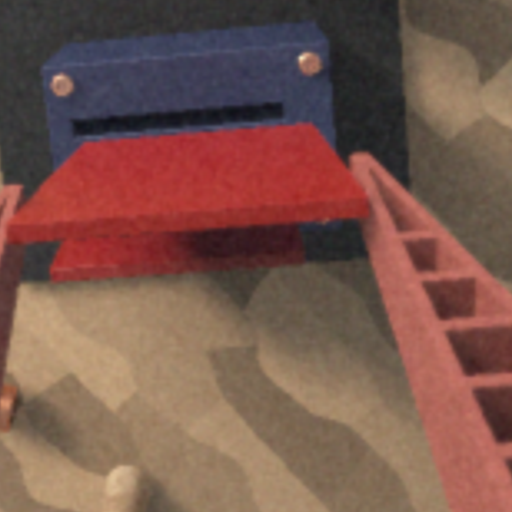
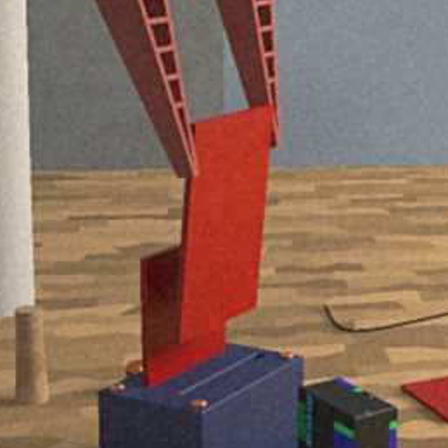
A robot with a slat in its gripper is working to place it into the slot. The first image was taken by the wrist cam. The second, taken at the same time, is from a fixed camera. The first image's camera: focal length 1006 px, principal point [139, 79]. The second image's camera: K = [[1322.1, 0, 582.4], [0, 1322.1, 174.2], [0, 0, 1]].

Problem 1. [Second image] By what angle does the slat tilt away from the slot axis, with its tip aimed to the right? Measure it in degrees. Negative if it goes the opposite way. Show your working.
Tip at [216, 324]
50 mm back along its center line: [225, 215]
If it were straight, that would be at [215, 213]
The difference has a component of 9.5 px to the right
At about 2.41 px/mm, that's 9.5 / 2.41 = 3.9 mm
Its tail end leans asin(3.9 / 50) = 4° that way, so its tip points to the left
Answer: -4
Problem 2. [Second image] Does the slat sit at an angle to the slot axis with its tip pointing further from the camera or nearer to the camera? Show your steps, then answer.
If it were straight, the slat would be seen about 72° from end-on
It's seen about 68° from end-on
Its tail end leans 72 - 68 = 4° nearer to the camera, so its tip points further from the camera
Answer: Further
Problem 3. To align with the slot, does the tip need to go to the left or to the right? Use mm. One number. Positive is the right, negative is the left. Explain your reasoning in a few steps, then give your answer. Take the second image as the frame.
Tip at [216, 324], slot at [224, 373]
Gap along the axis ≈ 24.9 mm
Pushed straight in, it lands at [217, 377]
Its miss has a component of 7.6 px to the left
Scale that way ≈ 2.34 px/mm
Offset = 7.6 / 2.34 = 3.2 mm
Answer: 3.2
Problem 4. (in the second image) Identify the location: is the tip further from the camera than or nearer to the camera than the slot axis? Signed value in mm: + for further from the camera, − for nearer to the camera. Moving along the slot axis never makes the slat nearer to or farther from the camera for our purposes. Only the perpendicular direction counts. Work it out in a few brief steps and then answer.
The second image: tip at [216, 324], slot at [224, 373]
The first image: tip at [198, 139], slot at [178, 120]
Let g be the gap along the axis, d the offset away from the second image's camera, and s the offset to the right in the second image
s ≈ -3.3 mm
In the second image it looks 21.6 mm out along the axis: 0.94 g + 0.35 d = 21.6
In the first image it looks 3.6 mm out along the axis: 0.22 g + 0.76 d - 0.61 s = 3.6
Solving: g = 24.9 mm, d = -5.1 mm
Answer: -5.1
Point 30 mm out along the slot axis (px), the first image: [172, 147]
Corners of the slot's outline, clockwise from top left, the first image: [73, 121], [283, 103], [284, 120], [74, 137]
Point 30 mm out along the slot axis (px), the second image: [224, 309]
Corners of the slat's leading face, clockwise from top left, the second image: [173, 342], [250, 305], [256, 307], [179, 344]
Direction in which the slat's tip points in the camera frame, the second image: [-0.14, 0.96, 0.24]
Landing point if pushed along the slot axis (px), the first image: [200, 118]
